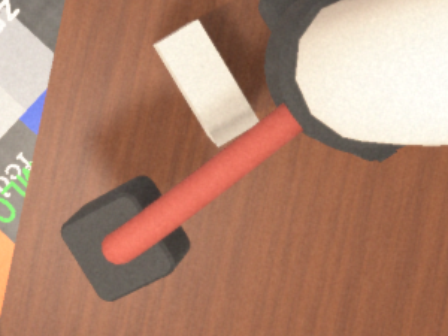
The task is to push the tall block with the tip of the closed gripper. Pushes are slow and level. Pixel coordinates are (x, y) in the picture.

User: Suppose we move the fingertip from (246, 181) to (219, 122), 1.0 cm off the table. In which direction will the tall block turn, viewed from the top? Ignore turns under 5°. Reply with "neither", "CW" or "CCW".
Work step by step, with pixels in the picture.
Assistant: In the picture, it goes mostly up.
The center of mass is at (203, 81). Projected to the push's height, it's at (199, 79).
The push's line passes through the center of mass.
Pushing up, through the center of mass, slides it with almost no turn.
Answer: neither
